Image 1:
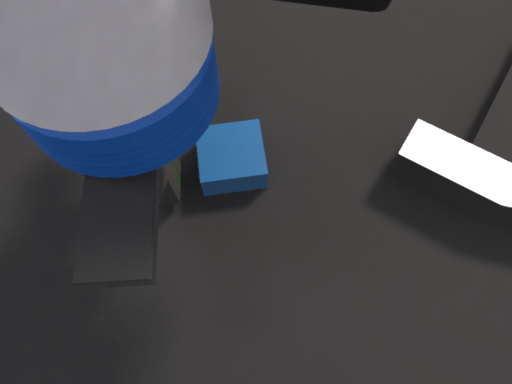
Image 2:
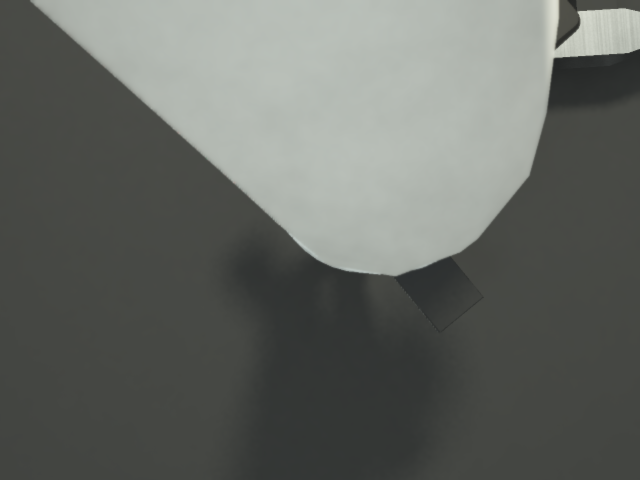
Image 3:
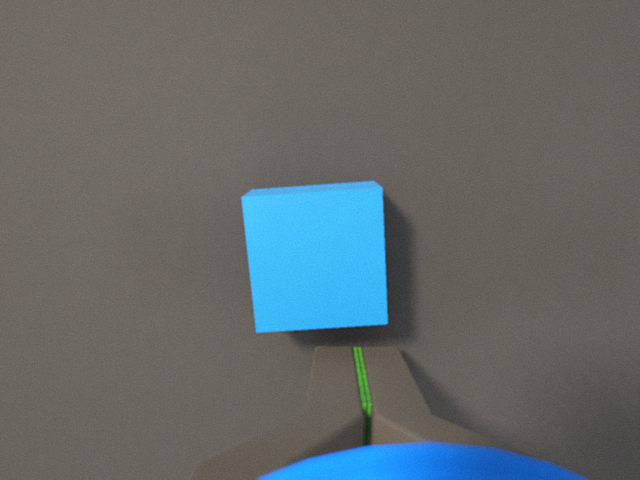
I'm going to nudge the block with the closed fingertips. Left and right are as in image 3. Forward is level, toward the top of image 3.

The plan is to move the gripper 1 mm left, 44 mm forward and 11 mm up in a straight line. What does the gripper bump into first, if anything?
The block
